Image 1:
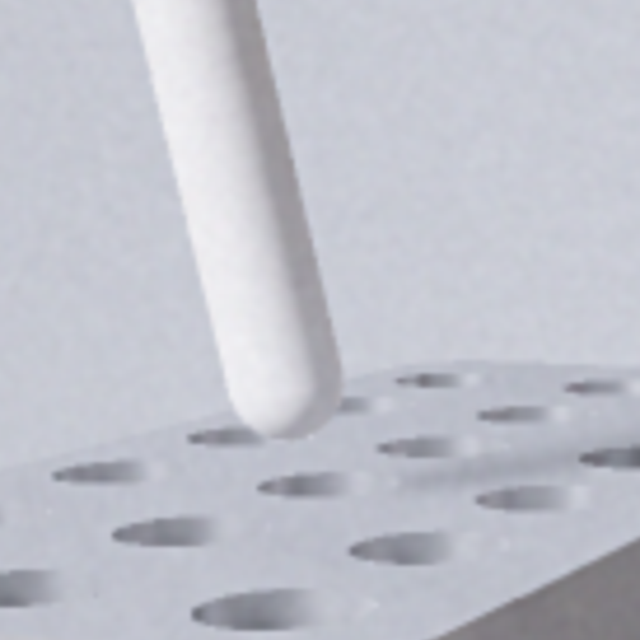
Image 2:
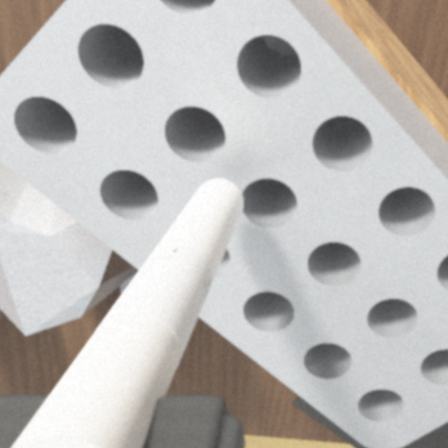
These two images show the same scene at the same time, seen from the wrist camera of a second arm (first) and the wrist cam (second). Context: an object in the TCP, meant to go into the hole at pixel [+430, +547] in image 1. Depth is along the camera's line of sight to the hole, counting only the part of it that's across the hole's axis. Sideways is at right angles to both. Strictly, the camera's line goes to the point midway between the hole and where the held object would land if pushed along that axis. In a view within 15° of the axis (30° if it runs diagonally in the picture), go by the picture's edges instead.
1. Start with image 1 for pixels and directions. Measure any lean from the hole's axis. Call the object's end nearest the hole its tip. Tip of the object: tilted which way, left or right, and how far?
10.8° to the right
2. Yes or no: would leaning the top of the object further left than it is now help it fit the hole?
no
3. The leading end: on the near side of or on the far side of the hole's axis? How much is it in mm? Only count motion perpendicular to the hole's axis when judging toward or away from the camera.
Far side, 20.8 mm
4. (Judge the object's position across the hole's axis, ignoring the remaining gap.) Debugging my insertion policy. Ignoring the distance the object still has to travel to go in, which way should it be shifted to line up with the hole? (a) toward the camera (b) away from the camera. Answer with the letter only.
a
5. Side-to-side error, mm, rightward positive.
-10.6 mm
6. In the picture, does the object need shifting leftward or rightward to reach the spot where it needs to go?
It needs shifting rightward.
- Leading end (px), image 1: [299, 437]
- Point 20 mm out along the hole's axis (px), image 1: [422, 305]
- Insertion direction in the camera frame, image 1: [0.00, 0.99, 0.16]
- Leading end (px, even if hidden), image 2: [223, 195]
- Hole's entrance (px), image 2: [129, 195]
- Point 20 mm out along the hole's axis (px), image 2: [94, 243]
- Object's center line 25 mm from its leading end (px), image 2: [198, 239]
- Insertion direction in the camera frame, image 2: [0.00, -0.47, 0.88]
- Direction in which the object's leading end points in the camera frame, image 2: [-0.04, -0.30, 0.95]
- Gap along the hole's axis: 6.2 mm
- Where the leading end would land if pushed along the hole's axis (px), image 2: [228, 182]
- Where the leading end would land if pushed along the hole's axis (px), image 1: [302, 505]
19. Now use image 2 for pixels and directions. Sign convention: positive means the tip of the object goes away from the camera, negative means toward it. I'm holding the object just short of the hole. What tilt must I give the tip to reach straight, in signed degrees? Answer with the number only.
-10.2
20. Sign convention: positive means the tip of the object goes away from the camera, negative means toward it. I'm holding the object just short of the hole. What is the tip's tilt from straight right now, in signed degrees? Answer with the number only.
10.2
